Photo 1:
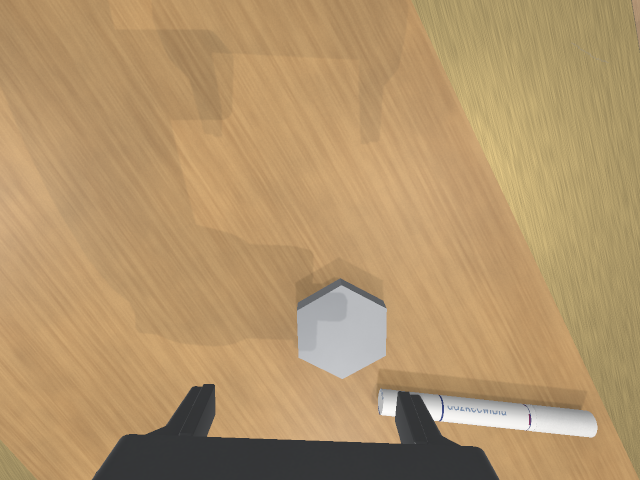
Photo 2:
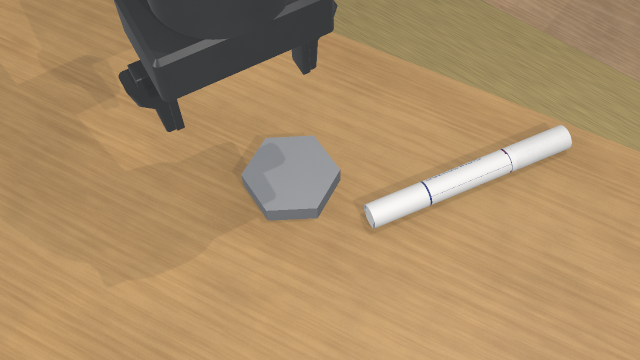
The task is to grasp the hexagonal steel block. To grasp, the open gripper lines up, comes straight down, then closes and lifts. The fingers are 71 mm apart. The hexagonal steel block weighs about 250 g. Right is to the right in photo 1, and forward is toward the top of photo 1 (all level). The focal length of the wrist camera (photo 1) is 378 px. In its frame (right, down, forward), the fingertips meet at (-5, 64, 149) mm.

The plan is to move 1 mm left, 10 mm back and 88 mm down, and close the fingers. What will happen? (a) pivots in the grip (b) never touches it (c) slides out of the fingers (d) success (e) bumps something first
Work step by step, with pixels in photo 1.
Open fingertips: (252, 323) and (366, 327)
Their height above the table: 6 mm
Way in: a finger hits the hexagonal steel block at (374, 322).
Answer: e

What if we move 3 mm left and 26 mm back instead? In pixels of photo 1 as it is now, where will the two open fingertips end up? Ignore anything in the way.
(211, 454) and (384, 460)

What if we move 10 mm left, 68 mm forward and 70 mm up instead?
(24, 315) and (438, 331)
